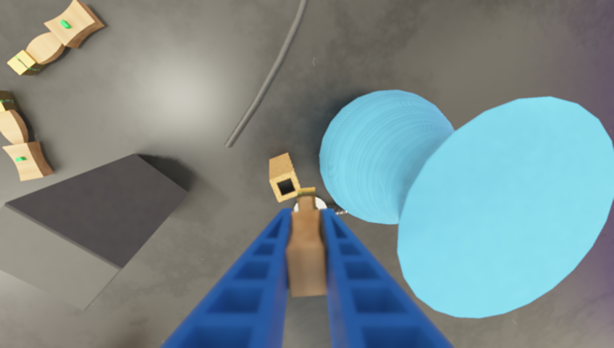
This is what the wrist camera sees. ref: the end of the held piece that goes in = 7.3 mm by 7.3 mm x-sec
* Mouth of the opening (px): (286, 187)
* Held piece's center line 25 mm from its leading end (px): (307, 222)
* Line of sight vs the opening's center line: 20°
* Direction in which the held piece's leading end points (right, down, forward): [0.00, -0.26, 0.96]
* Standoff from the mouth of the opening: 26.5 mm
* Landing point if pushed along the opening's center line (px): (299, 177)
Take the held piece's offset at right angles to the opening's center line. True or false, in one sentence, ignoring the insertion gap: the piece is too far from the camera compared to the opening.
False, it is not too far from the camera.
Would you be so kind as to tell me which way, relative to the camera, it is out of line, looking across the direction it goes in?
Toward the camera
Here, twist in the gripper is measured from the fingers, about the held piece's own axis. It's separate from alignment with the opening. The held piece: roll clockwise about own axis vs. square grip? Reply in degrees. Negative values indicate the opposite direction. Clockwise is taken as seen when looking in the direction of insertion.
-5
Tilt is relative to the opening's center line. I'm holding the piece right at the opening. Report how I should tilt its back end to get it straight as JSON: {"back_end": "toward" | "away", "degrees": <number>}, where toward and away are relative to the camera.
{"back_end": "away", "degrees": 3}
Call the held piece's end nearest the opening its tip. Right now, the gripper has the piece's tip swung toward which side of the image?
Right
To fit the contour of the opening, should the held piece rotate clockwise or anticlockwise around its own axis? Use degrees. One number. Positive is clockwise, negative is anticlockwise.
-14
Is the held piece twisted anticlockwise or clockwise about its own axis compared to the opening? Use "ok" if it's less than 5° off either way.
Clockwise
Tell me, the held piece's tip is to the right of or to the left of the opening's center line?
Right
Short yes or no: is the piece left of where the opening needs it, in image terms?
No
